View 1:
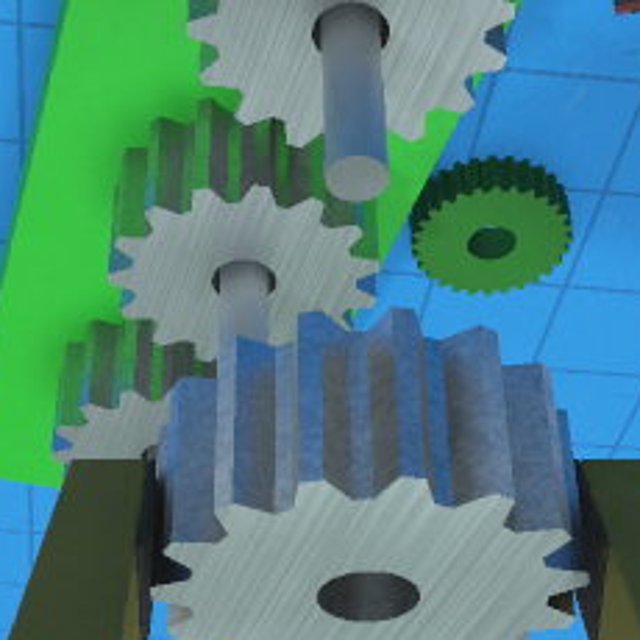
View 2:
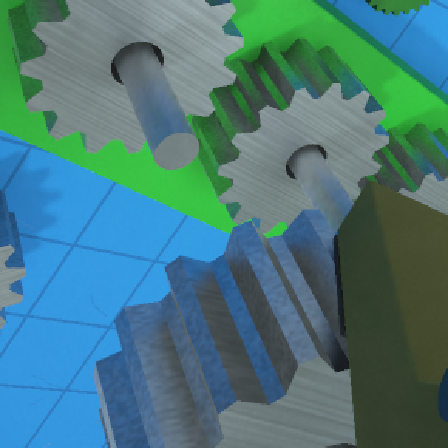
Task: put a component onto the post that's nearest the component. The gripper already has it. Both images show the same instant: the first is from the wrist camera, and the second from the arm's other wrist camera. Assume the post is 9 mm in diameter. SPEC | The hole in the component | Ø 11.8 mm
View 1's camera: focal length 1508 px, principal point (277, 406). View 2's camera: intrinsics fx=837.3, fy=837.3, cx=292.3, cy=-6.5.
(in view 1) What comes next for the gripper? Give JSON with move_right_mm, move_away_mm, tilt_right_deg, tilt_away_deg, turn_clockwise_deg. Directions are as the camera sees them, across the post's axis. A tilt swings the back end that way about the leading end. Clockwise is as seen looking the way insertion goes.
{"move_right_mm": 0.7, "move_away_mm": -0.3, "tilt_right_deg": 0, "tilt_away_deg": 0, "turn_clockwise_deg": 0}
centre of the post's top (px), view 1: (357, 178)
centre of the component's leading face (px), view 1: (362, 436)
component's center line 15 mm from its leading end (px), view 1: (366, 541)
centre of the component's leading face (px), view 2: (259, 336)
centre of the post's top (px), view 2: (177, 151)
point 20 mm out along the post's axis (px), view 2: (209, 224)
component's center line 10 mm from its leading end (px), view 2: (284, 393)
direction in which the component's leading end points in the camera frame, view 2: [-0.39, -0.48, 0.79]
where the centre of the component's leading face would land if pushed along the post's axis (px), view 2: (177, 154)
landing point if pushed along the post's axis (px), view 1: (352, 180)

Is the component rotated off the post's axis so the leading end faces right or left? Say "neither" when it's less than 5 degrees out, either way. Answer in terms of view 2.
neither
